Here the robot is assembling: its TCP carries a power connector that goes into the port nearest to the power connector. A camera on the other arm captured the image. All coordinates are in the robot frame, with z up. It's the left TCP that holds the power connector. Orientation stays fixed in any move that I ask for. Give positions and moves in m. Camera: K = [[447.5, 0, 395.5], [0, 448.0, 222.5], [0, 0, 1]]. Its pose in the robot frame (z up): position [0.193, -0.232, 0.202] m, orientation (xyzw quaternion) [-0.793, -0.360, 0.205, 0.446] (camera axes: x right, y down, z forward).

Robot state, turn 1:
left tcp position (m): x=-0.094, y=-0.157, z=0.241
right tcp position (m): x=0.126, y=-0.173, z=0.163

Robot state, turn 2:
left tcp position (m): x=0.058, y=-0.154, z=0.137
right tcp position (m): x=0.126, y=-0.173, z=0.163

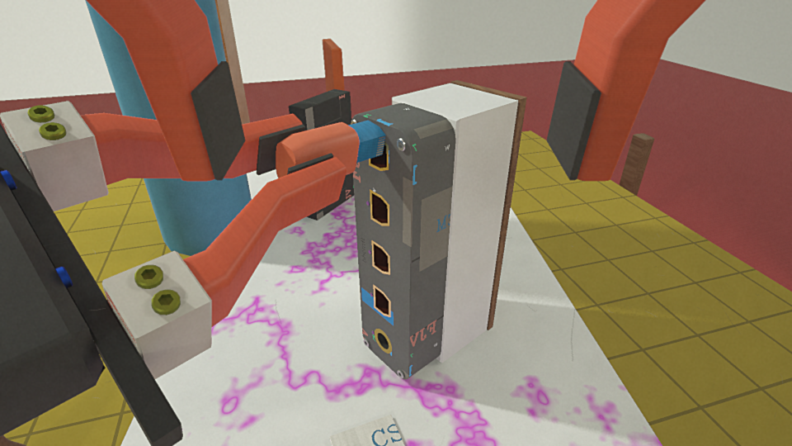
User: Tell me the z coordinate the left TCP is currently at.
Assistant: 0.137
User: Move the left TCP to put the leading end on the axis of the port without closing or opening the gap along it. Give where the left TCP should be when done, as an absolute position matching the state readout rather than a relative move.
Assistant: x=0.058, y=-0.154, z=0.131
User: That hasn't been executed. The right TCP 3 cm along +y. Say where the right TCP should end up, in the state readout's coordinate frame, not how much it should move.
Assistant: x=0.126, y=-0.143, z=0.163
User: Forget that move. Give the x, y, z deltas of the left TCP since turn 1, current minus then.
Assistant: x=0.152, y=0.003, z=-0.104
